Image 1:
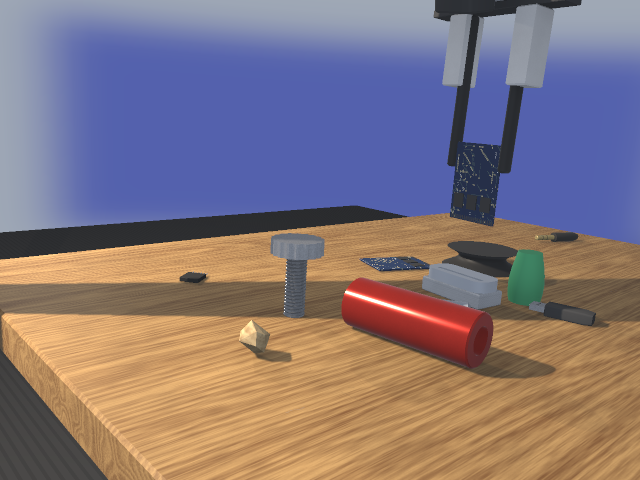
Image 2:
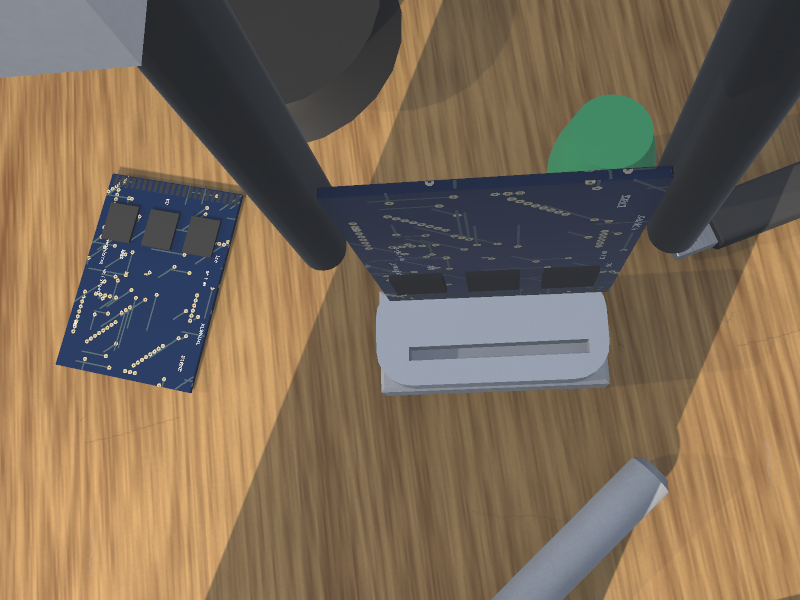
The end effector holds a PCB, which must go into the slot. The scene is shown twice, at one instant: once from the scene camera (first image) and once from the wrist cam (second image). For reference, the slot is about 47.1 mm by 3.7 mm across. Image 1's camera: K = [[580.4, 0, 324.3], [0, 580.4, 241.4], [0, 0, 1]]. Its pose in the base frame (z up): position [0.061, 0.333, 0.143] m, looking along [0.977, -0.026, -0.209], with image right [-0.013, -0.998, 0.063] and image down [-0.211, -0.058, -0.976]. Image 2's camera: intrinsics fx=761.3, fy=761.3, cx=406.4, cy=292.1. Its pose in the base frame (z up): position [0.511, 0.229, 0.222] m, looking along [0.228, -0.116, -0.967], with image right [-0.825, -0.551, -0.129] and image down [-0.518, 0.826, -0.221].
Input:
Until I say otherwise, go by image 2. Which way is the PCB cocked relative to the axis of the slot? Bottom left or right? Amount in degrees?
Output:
0°
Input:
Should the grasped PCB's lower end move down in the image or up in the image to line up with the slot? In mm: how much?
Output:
5.3 mm down
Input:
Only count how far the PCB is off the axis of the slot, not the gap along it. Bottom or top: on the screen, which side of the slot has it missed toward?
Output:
top
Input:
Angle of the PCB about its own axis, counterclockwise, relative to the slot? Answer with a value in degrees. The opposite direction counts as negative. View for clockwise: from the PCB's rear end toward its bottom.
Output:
-1
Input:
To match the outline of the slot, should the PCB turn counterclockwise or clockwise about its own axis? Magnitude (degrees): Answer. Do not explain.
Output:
1° counterclockwise
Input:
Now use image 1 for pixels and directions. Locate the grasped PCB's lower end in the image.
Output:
(470, 221)
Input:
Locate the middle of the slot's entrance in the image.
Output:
(459, 273)
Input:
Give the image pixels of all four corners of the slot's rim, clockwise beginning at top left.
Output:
(437, 267), (440, 266), (483, 280), (480, 281)
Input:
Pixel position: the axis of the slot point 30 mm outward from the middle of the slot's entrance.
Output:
(463, 238)
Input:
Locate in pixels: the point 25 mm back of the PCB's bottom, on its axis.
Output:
(474, 191)
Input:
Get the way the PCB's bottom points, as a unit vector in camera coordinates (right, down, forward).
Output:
[-0.06, 0.98, 0.21]
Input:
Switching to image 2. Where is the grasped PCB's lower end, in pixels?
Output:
(497, 293)
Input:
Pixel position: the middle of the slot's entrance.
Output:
(497, 349)
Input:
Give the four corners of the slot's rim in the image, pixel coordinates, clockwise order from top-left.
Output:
(408, 347), (588, 338), (590, 352), (409, 360)
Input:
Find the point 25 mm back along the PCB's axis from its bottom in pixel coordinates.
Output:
(495, 261)
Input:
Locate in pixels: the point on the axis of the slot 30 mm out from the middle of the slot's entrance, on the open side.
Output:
(496, 330)
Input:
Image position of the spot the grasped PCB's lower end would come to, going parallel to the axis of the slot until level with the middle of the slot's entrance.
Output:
(499, 329)
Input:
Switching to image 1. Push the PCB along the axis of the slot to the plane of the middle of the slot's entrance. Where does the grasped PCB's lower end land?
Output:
(464, 273)
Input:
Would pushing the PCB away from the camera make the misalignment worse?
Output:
Yes
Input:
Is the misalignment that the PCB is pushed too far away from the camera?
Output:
Yes
